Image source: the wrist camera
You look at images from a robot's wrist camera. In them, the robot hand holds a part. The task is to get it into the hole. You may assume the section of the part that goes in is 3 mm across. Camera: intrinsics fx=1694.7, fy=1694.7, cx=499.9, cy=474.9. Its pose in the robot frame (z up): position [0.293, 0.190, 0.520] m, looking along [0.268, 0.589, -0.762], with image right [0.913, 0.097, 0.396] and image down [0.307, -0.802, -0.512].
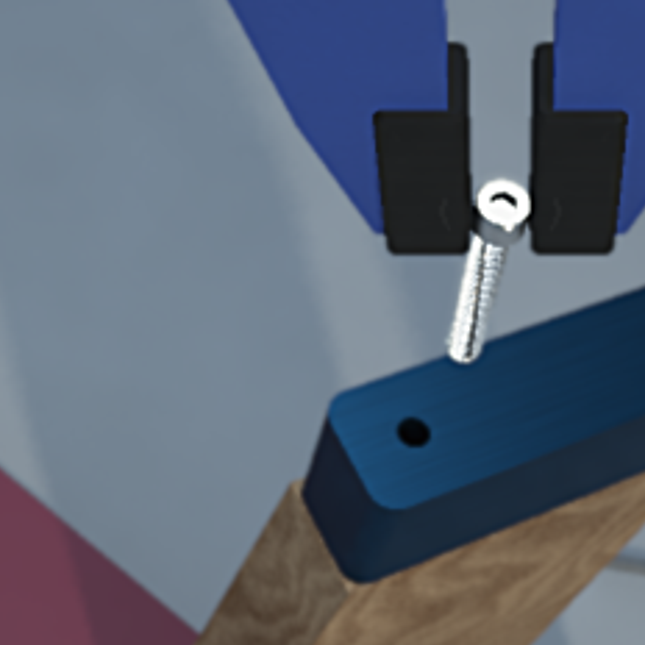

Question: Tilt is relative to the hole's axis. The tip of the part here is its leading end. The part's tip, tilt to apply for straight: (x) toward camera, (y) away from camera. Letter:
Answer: x

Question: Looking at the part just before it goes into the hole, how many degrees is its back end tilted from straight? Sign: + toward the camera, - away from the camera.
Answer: +3°

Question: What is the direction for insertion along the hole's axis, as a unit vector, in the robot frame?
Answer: [0.14, 0.11, -0.98]

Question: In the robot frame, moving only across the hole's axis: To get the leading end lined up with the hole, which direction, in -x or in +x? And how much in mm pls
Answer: 0.6 mm -x

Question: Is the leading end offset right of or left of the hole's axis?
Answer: right

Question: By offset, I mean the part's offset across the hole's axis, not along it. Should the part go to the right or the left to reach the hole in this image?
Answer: The left

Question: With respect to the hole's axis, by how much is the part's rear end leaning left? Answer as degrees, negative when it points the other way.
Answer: 4

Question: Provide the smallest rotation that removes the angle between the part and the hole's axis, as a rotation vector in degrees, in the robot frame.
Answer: [-2, 5, 0]

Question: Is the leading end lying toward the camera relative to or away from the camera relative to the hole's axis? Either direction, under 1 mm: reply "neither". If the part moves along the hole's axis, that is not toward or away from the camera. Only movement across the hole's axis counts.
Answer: toward

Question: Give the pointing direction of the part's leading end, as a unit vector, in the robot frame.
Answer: [0.23, 0.15, -0.96]

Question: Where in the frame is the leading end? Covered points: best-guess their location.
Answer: (463, 348)

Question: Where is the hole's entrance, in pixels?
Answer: (413, 432)

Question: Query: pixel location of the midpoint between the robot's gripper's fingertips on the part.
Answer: (500, 220)

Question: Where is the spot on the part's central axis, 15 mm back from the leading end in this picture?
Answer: (488, 258)

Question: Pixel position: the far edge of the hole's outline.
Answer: (419, 418)

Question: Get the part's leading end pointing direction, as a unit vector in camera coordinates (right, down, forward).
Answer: [-0.16, 0.44, 0.88]

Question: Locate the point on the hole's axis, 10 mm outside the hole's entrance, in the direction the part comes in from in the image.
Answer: (434, 384)

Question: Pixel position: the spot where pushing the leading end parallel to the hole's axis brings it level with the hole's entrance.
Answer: (413, 462)

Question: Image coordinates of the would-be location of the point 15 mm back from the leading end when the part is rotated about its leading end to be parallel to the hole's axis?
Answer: (504, 256)

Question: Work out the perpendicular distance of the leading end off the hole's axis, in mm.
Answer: 3.6
